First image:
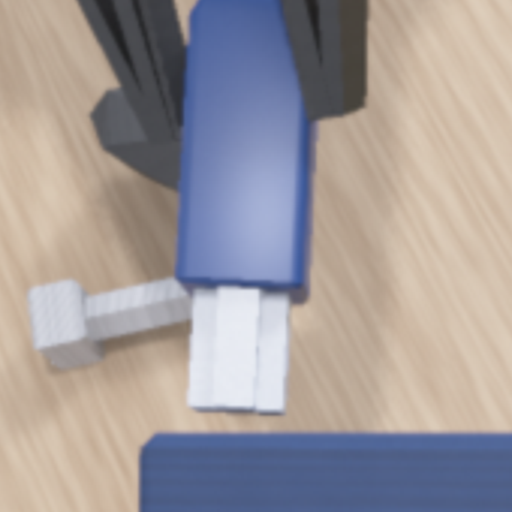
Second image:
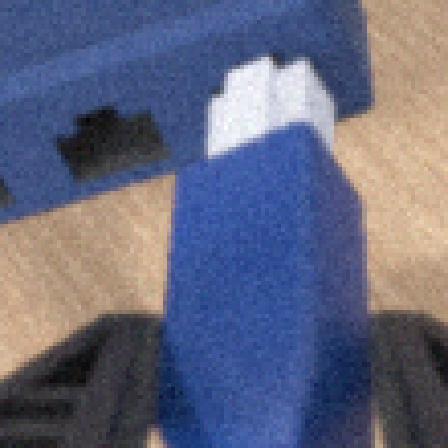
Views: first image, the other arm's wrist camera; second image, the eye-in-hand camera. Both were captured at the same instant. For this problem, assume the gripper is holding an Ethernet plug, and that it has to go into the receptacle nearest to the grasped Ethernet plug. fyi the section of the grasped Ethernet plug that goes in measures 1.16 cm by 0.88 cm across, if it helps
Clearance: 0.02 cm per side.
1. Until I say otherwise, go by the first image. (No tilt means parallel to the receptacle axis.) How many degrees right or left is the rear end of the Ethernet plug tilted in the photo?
2.0° right.
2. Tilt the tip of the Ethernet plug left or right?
Right
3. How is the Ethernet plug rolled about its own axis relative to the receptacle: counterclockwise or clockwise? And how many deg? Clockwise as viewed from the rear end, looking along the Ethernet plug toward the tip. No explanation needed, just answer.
Counterclockwise, 7.9°
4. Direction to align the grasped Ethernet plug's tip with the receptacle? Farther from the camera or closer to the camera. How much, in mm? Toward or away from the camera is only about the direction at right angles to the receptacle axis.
Farther, 1.5 mm
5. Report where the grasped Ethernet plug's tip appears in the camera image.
(238, 411)
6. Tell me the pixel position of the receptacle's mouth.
(245, 436)
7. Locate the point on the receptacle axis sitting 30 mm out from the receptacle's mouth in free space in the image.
(248, 203)
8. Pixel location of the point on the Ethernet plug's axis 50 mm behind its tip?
(258, 25)
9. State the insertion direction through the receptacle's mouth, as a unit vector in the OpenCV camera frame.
[-0.01, 1.00, -0.04]
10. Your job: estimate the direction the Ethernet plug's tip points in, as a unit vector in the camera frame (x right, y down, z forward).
[-0.04, 1.00, -0.05]
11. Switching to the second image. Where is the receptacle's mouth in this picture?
(272, 98)
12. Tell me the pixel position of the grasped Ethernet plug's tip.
(272, 100)
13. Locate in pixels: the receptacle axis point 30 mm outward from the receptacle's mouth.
(275, 275)
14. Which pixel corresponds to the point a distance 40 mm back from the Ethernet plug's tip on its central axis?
(266, 365)
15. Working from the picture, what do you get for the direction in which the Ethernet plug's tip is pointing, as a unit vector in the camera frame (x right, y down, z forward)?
[0.01, -0.65, 0.76]
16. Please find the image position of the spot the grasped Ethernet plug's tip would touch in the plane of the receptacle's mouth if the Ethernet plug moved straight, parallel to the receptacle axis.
(271, 84)
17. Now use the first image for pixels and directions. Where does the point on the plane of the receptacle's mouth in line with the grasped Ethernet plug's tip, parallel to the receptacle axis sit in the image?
(237, 435)
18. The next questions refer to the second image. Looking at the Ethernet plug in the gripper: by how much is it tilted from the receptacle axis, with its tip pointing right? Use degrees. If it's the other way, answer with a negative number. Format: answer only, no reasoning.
1.3
